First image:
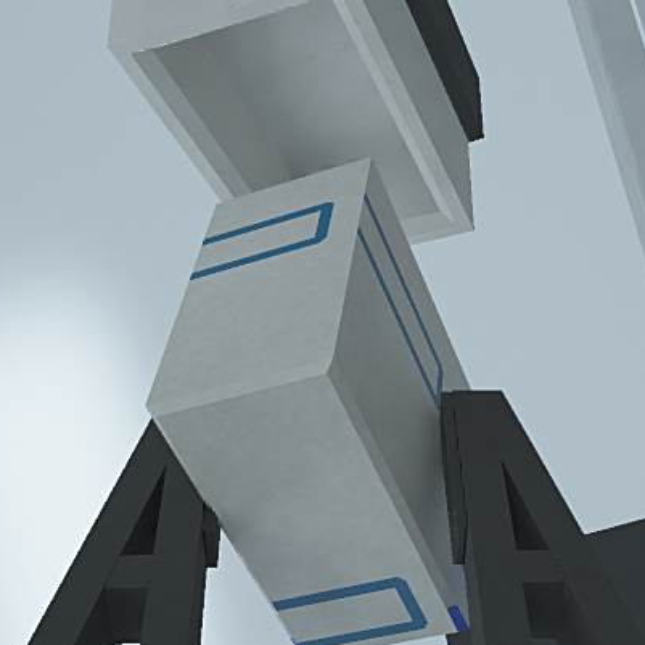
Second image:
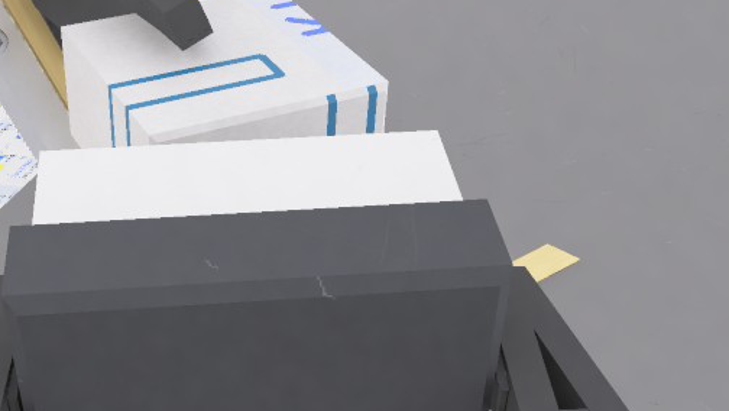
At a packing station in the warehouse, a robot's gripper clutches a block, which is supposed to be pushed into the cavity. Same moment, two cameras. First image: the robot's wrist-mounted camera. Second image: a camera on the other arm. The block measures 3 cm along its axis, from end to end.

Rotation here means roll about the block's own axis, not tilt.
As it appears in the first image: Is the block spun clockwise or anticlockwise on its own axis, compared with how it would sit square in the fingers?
Anticlockwise
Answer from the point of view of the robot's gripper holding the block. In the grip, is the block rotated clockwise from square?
No
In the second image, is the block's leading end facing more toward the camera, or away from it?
Toward
